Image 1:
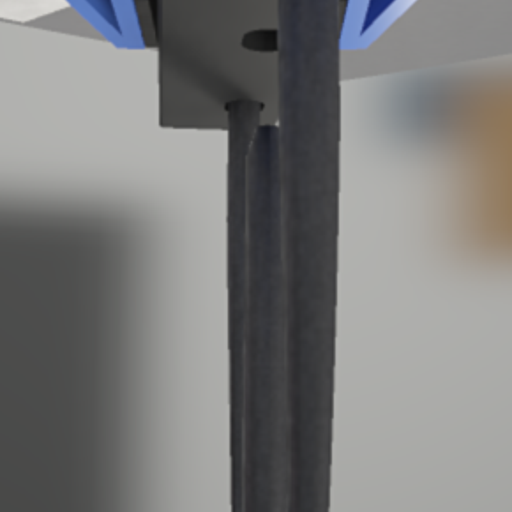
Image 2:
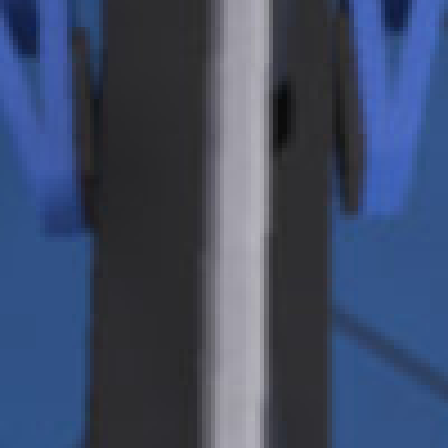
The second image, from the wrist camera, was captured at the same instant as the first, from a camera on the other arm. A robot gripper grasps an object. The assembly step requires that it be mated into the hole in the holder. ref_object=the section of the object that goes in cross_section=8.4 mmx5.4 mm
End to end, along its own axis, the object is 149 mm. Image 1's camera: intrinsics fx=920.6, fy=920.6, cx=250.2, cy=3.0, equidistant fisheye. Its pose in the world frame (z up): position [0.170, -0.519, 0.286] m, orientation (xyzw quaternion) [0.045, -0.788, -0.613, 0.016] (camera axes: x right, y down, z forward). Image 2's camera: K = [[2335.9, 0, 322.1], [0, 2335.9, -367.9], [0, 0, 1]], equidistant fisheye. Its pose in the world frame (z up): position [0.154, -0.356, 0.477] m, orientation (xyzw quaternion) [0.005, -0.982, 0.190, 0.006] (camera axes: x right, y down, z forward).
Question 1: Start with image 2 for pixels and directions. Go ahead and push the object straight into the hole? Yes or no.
Yes. It's lined up and straight, so guide it straight in.
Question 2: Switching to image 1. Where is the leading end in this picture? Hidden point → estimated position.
(267, 129)
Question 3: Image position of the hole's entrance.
(267, 40)
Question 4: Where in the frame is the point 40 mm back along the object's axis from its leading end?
(265, 432)
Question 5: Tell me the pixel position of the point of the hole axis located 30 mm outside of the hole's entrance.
(265, 259)
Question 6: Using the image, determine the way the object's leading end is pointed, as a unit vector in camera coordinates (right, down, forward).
[0.01, -0.93, 0.36]
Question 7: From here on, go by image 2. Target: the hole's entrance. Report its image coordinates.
(255, 110)
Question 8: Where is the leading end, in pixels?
(255, 64)
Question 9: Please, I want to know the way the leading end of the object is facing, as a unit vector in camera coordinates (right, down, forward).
[-0.03, 0.48, 0.88]
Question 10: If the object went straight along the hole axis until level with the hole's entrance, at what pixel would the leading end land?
(256, 105)
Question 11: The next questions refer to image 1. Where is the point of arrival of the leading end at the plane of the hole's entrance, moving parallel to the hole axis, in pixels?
(267, 39)
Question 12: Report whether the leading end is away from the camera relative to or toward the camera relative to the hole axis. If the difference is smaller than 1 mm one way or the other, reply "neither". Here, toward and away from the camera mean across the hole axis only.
neither
